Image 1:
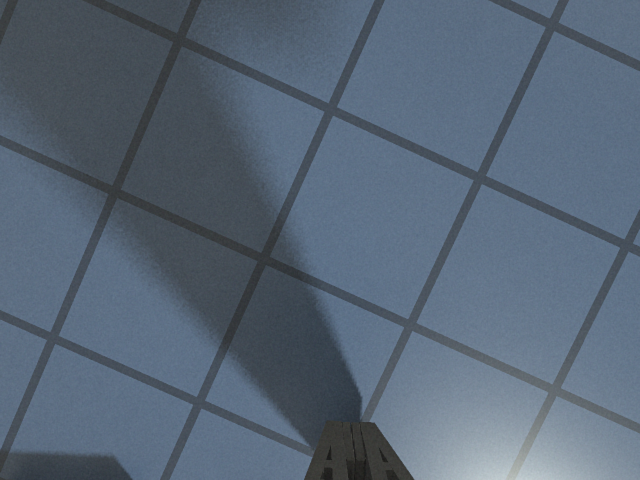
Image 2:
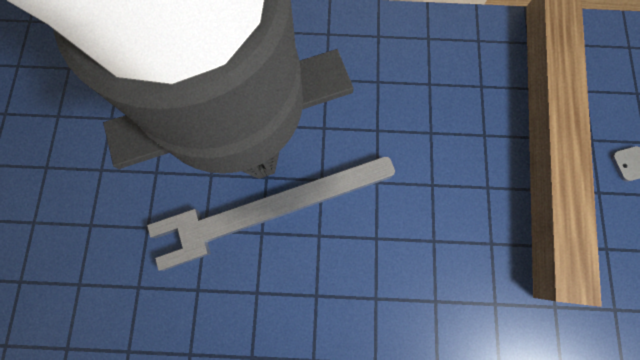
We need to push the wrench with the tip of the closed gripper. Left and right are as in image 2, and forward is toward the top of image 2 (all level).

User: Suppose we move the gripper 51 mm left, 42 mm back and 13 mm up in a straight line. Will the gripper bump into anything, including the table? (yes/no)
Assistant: no
